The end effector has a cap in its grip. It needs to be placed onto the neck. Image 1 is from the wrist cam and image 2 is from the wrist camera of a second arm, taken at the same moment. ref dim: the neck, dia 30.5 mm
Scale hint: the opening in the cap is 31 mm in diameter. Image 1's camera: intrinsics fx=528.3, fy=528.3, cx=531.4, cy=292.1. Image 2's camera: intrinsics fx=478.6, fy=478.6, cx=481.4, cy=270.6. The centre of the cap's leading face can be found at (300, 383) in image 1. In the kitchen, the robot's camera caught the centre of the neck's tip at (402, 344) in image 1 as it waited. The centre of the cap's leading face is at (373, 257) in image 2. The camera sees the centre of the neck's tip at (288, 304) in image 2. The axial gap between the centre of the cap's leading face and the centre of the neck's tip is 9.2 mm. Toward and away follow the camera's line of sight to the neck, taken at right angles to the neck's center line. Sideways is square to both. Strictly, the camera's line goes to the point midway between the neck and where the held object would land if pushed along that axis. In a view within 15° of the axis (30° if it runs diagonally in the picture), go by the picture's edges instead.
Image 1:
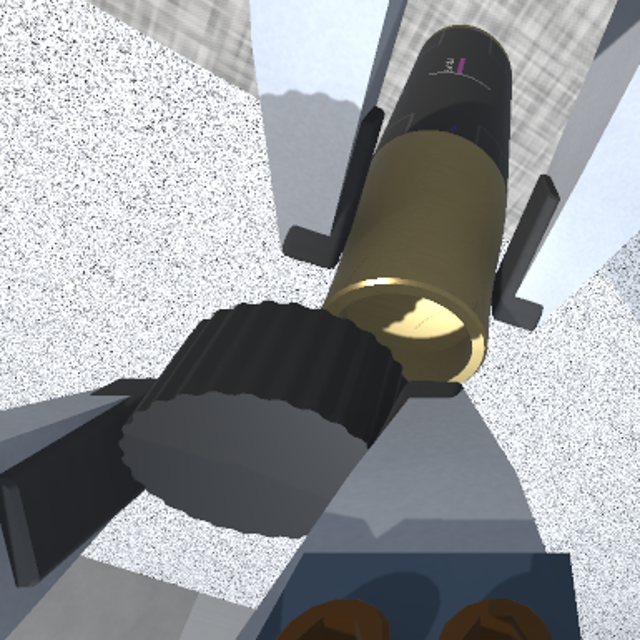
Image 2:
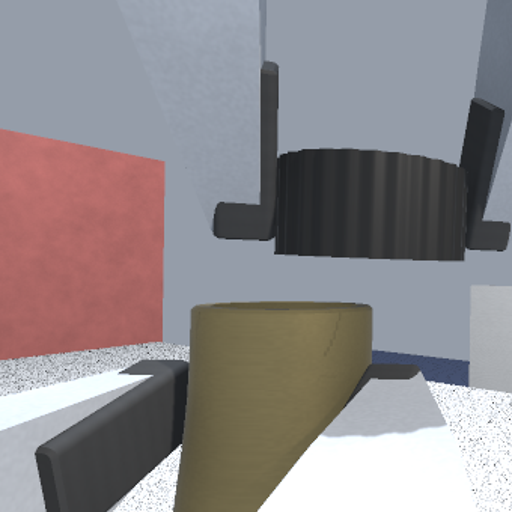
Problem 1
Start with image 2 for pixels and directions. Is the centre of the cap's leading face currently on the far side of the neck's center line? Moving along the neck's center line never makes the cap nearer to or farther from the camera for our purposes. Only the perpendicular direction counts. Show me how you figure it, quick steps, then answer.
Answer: Image 2: leading end at (373, 257), neck at (288, 304)
Image 1: leading end at (300, 383), neck at (402, 344)
Let g be the gap along the axis, d the offset away from image 2's camera, and s the offset to the right in image 2
s ≈ 15.2 mm
In image 2 it looks 9.2 mm out along the axis: 1.0 g + 0.05 d = 9.2
In image 1 it looks 9.4 mm out along the axis: 0.75 g + 0.65 d + 0.12 s = 9.4
Solving: g = 9.1 mm, d = 1.1 mm
Answer: yes
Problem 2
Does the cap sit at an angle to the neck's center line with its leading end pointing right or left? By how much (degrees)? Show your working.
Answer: Leading end at (373, 257)
10 mm back along its center line: (375, 206)
If it were straight, that would be at (374, 206)
The difference has a component of 0.3 px right
At about 5.24 px/mm, that's 0.3 / 5.24 = 0.1 mm
Its rear end leans asin(0.1 / 10) = 1° that way, so its leading end points left
Answer: left, 1 degree
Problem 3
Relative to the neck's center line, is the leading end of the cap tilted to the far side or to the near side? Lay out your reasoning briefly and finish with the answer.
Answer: If it were straight, the cap would be seen about 93° from end-on
It's seen about 89° from end-on
Its rear end leans 93 - 89 = 4° to the near side, so its leading end points to the far side
Answer: far side
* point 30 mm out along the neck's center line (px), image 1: (365, 505)
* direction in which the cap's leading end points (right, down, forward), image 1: [-0.01, -0.62, 0.78]
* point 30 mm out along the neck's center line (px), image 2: (292, 142)
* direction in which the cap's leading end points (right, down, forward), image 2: [-0.04, 1.00, 0.03]
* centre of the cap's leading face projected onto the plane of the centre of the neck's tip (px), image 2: (372, 304)
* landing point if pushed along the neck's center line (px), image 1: (316, 342)
